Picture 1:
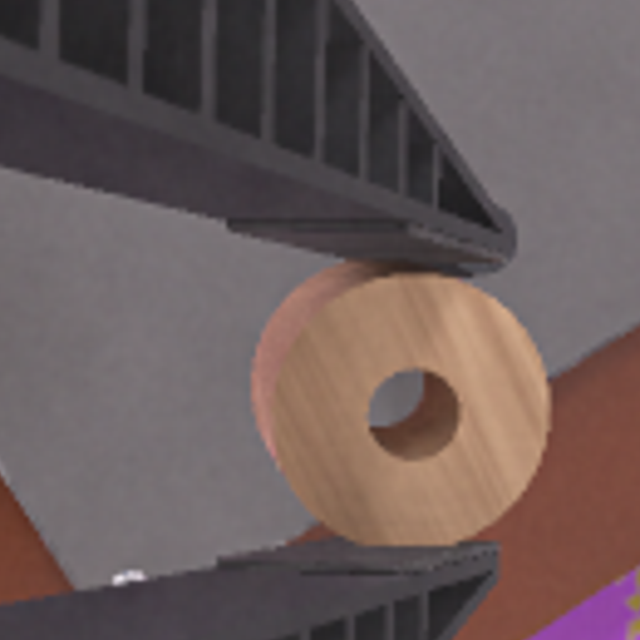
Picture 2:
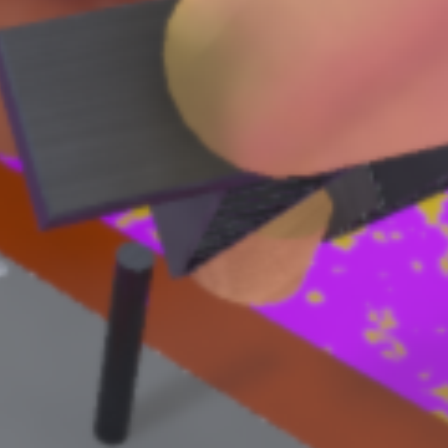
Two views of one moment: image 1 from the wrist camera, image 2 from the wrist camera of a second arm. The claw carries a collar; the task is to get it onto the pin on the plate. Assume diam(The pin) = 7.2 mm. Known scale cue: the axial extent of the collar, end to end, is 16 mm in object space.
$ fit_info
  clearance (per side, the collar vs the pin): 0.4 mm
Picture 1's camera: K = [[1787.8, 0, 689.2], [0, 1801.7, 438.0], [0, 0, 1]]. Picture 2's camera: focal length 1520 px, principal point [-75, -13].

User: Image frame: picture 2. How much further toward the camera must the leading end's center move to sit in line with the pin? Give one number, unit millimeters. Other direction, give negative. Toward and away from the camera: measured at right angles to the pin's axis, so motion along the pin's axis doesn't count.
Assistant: -1.6
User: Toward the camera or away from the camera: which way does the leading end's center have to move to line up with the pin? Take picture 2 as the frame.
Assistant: away
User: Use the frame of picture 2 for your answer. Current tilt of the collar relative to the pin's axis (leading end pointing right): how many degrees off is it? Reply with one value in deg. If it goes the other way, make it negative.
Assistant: -7
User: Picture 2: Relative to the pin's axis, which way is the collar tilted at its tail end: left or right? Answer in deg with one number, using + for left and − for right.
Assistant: -7
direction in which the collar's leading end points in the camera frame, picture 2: [-0.15, 0.81, 0.57]
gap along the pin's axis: 6.6 mm
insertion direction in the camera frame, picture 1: [-0.35, -0.05, 0.93]
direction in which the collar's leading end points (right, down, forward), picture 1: [-0.33, -0.19, 0.92]
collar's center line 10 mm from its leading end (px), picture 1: [401, 402]
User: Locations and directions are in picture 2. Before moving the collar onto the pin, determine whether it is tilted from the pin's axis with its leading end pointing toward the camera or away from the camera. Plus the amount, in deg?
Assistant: toward, 3°
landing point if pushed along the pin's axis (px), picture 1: [368, 382]
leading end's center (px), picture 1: [381, 384]
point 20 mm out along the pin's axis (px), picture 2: [147, 176]
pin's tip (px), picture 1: [482, 237]
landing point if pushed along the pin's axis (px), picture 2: [233, 282]
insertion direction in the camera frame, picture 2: [-0.02, 0.80, 0.59]
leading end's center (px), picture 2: [238, 256]
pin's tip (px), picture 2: [135, 255]
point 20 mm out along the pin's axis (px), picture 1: [538, 225]
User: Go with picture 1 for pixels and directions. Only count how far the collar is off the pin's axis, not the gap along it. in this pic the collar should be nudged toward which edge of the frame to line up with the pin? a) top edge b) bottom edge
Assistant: a
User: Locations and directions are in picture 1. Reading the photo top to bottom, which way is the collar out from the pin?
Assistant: Toward the bottom
